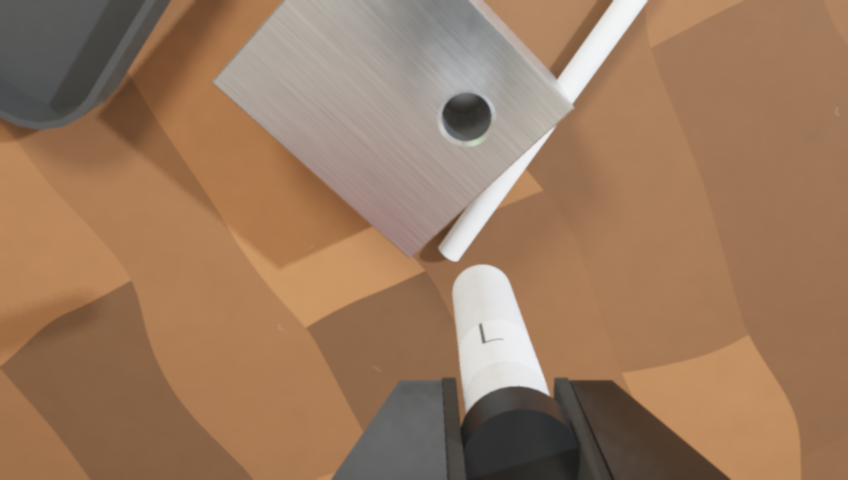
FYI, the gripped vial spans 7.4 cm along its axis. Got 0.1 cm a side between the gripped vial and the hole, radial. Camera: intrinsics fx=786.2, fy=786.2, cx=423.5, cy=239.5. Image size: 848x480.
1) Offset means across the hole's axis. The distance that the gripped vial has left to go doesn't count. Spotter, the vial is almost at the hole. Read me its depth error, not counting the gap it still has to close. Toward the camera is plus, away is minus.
-19.3 mm
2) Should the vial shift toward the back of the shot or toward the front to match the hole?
Toward the front
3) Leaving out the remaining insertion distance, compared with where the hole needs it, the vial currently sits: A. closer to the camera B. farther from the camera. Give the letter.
B
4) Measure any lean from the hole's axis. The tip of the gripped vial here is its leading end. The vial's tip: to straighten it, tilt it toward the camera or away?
Toward, by 10°.
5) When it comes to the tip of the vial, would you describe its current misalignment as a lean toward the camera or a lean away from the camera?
Away
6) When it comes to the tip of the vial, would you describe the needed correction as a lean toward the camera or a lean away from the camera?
Toward
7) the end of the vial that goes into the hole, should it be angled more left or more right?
right
